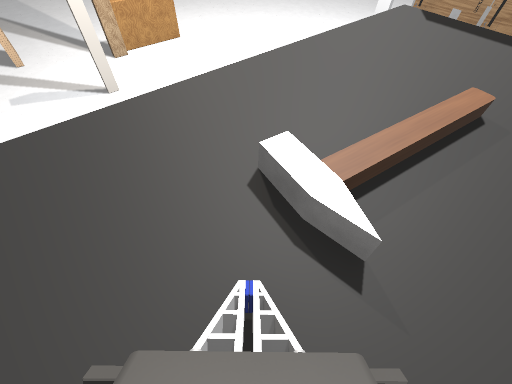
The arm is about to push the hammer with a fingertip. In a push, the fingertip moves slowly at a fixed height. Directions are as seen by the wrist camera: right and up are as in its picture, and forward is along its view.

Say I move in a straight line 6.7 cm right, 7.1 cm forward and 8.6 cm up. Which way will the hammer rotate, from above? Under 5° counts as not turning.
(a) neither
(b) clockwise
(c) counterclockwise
a

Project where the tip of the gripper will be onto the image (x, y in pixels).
[326, 162]

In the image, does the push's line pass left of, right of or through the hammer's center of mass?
Through it
